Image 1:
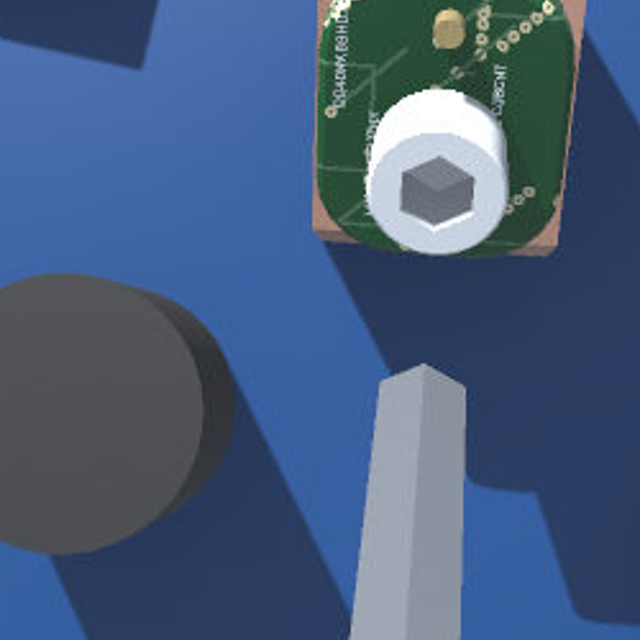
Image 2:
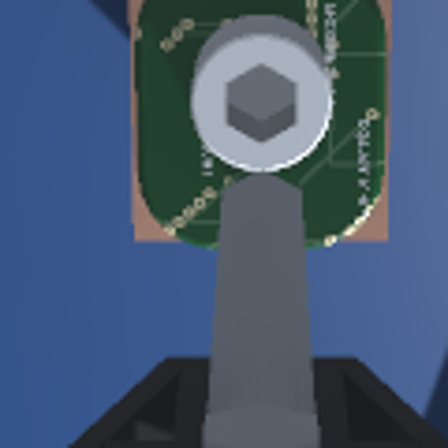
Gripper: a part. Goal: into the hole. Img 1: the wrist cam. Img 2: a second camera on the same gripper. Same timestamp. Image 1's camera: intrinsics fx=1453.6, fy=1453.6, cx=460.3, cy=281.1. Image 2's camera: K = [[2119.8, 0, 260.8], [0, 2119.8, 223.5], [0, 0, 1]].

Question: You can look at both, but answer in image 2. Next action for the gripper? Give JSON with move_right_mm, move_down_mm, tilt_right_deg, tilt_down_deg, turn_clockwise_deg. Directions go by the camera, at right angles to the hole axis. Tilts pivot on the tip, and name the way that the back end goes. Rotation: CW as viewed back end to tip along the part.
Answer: {"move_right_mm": 0.0, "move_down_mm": -0.1, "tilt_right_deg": 0, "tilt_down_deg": 0, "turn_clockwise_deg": 0}
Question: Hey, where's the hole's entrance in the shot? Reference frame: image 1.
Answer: [437, 194]
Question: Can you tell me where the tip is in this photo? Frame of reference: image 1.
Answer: [421, 401]
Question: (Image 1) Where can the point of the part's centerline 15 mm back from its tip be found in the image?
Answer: [414, 505]
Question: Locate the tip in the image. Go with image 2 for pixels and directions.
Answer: [261, 210]
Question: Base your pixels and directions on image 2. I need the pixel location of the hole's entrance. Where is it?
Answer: [261, 103]
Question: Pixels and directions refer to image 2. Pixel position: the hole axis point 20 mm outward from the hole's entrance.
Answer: [261, 148]
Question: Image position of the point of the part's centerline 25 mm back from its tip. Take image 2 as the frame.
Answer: [261, 294]
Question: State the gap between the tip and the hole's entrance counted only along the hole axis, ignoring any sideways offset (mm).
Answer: 43
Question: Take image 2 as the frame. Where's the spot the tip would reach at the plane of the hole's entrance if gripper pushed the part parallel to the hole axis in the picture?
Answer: [261, 104]
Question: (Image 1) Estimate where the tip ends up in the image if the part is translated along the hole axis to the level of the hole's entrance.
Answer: [436, 193]
